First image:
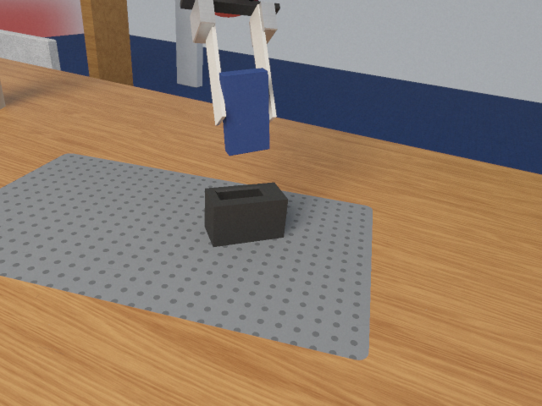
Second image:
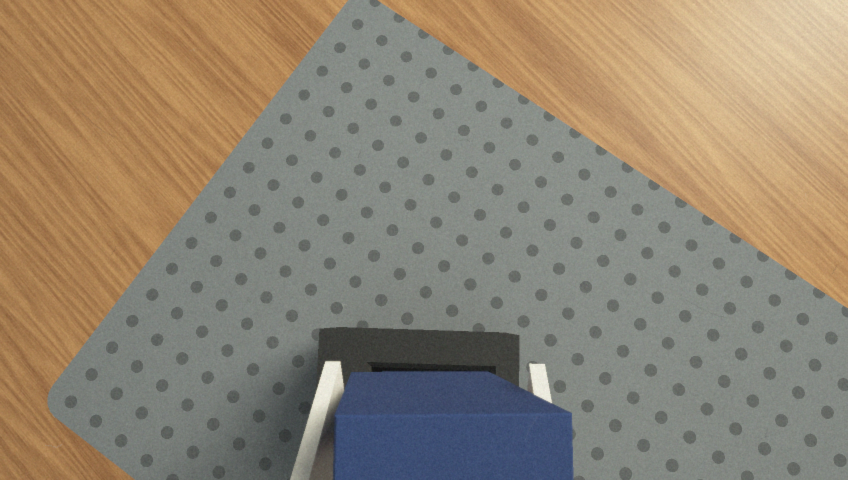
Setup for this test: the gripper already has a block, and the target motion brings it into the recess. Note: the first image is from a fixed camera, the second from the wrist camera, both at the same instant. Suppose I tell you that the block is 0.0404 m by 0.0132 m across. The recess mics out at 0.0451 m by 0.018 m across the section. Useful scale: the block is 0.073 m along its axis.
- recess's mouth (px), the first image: (240, 192)
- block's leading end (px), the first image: (247, 150)
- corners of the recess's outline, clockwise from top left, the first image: (217, 190), (258, 186), (264, 194), (221, 199)
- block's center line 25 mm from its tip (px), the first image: (246, 125)
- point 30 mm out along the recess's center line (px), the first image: (242, 165)
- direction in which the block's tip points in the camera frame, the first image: [0.02, 0.86, 0.51]
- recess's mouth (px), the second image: (429, 393)
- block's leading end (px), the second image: (420, 394)
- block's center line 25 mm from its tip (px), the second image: (428, 408)
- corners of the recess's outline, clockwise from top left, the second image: (371, 367), (490, 371), (489, 420), (368, 416)
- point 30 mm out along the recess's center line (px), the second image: (429, 405)
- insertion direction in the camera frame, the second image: [0.01, 0.14, 0.99]
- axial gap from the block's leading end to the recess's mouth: 49 mm
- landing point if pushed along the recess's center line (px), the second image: (423, 377)
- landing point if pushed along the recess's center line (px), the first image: (244, 195)

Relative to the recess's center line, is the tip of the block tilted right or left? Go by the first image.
right

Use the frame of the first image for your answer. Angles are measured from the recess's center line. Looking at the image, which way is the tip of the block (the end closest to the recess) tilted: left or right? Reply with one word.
right

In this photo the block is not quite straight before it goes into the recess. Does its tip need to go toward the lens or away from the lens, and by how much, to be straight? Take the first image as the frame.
Toward the lens, 2°

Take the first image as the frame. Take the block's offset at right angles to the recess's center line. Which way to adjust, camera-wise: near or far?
Far.

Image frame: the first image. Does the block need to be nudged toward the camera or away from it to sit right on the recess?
Away from it

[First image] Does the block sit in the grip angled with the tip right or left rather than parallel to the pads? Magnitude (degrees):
9° right

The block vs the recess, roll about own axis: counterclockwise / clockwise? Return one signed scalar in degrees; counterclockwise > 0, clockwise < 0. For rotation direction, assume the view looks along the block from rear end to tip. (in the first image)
+1

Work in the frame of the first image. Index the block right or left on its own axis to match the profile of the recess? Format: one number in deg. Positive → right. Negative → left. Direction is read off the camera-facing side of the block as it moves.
-1

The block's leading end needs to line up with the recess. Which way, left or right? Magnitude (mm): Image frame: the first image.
4 mm left

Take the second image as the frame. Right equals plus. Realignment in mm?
2 mm
